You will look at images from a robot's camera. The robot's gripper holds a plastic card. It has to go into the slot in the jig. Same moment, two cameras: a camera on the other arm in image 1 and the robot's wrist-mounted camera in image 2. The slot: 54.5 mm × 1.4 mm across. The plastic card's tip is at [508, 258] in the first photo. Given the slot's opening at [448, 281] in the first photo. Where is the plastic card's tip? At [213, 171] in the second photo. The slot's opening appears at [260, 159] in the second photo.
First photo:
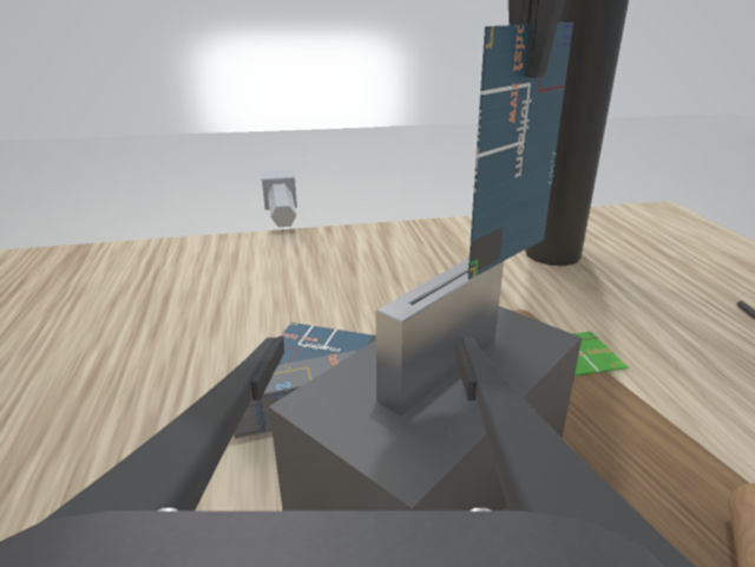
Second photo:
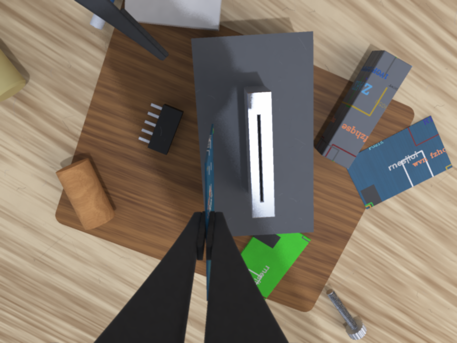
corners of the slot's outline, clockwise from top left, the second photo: [257, 116], [259, 116], [263, 200], [260, 200]
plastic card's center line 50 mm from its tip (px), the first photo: [521, 133]
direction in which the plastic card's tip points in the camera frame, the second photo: [-0.01, -0.26, 0.97]
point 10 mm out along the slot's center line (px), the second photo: [261, 163]
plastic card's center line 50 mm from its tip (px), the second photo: [210, 201]
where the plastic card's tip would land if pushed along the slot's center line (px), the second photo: [214, 162]
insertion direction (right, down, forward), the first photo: [-0.01, 0.89, 0.46]
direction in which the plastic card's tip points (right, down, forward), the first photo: [0.00, 0.89, 0.46]

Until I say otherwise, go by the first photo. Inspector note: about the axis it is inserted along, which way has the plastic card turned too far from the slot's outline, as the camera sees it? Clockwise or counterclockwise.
clockwise

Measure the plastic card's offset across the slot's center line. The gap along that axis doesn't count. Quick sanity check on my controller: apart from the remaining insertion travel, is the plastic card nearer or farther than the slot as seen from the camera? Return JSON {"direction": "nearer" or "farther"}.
{"direction": "nearer"}

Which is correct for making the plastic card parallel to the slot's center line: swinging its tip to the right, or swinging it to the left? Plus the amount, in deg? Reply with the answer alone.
left, 1°

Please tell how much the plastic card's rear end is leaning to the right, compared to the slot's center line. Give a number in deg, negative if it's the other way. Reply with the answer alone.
-1
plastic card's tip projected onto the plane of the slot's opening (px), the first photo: [503, 301]
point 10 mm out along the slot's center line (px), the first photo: [450, 261]
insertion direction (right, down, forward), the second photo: [0.00, -0.27, 0.96]
